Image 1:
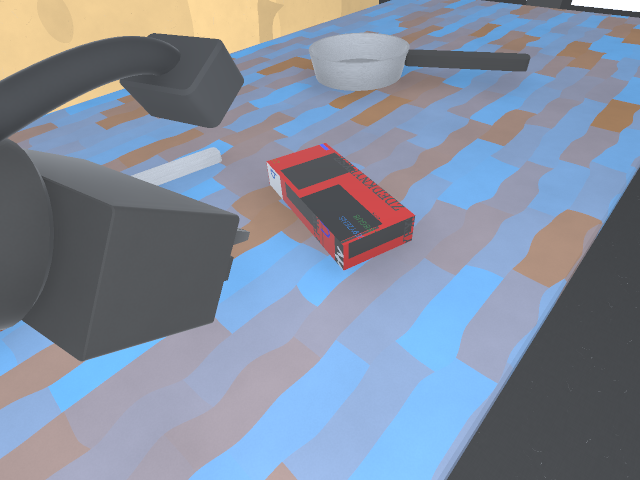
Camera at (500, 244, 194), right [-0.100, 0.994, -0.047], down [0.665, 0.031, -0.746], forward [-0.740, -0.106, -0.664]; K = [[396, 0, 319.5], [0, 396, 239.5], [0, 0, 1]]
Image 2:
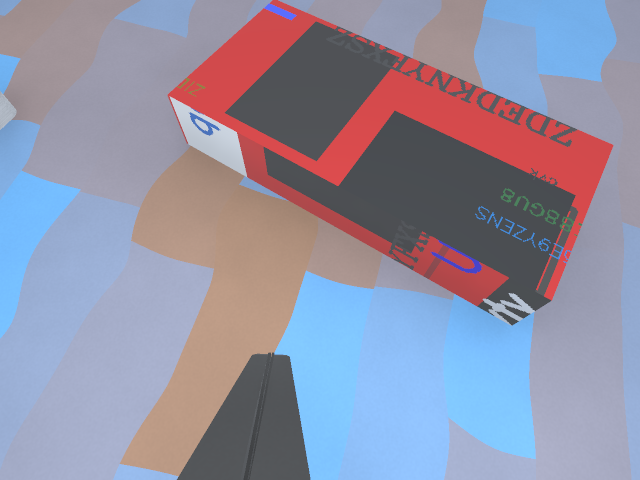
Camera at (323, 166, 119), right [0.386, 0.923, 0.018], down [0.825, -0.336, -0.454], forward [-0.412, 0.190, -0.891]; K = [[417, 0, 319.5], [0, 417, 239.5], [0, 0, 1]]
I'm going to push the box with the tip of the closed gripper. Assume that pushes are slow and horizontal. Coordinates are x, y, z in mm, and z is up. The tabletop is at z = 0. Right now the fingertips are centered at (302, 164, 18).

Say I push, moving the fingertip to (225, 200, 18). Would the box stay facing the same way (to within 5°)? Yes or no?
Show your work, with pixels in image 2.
The push goes from (271, 361) to (296, 98).
In image 2, it goes mostly up.
The center of mass is at (379, 144). Projected to the push's height, it's at (382, 129).
The push's line passes left of the center of mass.
Pushing up, left of the center of mass, turns it clockwise.
Answer: No

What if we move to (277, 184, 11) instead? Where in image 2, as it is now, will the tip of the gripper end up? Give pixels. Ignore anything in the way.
(311, 255)

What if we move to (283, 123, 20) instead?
(76, 353)

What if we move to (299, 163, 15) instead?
(266, 355)

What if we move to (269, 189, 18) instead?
(318, 217)

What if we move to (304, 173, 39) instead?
(309, 336)
